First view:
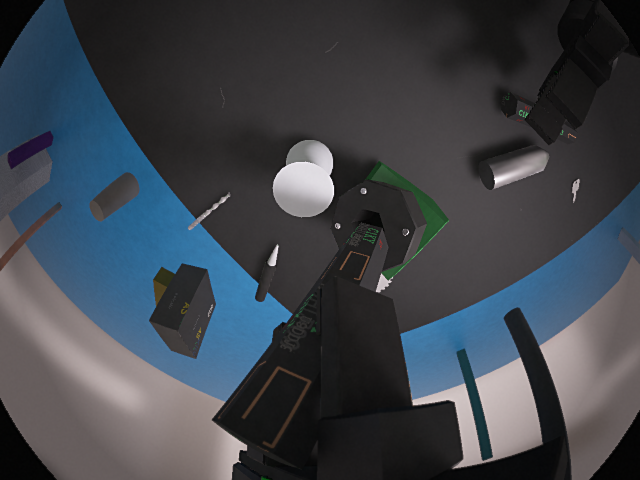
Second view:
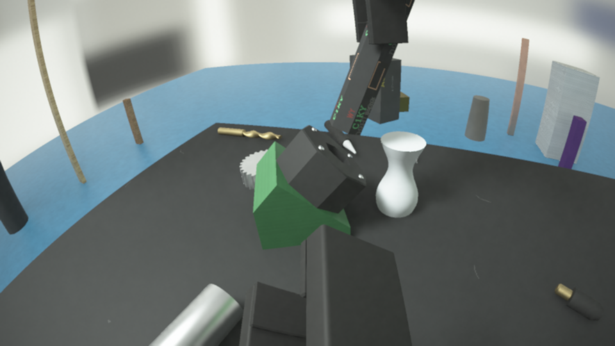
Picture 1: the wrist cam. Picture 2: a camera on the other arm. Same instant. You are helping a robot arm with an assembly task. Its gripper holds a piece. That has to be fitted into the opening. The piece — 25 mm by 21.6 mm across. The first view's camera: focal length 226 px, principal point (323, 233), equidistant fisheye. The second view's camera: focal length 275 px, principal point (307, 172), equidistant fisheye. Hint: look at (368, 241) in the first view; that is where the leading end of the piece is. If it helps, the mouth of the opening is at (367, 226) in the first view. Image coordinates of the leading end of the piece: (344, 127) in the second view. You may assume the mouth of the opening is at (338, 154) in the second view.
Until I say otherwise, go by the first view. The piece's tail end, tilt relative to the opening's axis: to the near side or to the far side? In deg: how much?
9° to the near side

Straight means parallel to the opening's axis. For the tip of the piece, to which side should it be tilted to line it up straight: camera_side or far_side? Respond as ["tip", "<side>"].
["tip", "camera_side"]

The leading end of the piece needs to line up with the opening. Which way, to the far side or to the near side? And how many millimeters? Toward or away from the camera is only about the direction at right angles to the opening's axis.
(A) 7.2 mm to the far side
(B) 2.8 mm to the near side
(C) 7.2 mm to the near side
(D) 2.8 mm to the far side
A

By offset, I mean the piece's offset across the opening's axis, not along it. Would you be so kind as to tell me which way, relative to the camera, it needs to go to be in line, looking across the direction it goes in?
Away from the camera

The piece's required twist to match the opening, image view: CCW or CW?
CCW

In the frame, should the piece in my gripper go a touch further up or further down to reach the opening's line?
up

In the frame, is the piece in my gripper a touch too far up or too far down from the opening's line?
down
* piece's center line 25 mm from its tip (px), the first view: (358, 262)
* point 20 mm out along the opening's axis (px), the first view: (352, 230)
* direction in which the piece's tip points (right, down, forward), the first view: [0.37, -0.38, 0.85]
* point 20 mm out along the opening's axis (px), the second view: (356, 134)
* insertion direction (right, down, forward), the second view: [-0.63, 0.70, 0.34]
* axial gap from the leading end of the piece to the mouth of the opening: 18.9 mm
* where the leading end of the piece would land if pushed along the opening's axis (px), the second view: (327, 147)
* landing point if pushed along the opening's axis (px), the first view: (380, 237)

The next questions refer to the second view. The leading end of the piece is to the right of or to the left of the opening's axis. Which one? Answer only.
left

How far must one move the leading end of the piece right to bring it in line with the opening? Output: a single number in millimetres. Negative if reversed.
9.4

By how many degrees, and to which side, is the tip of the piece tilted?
19° to the right
